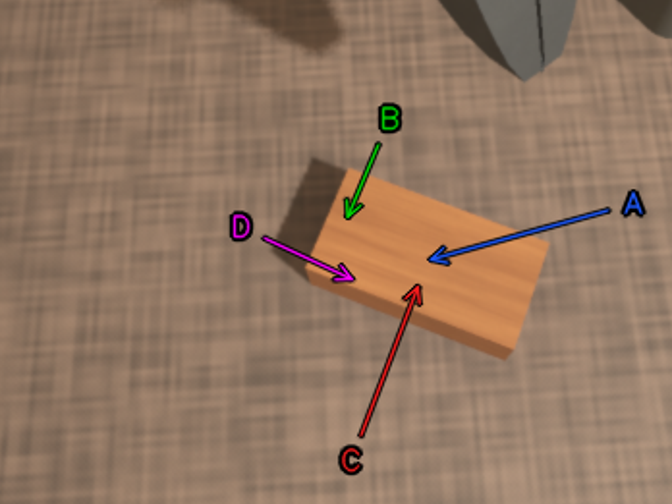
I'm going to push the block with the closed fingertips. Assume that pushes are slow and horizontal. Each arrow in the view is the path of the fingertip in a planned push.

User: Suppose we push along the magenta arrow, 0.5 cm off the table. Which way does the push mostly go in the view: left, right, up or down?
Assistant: right

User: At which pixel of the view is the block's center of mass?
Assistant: [426, 264]

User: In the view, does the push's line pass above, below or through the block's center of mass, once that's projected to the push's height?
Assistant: Below it

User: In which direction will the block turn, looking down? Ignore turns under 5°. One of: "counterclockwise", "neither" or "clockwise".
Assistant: counterclockwise
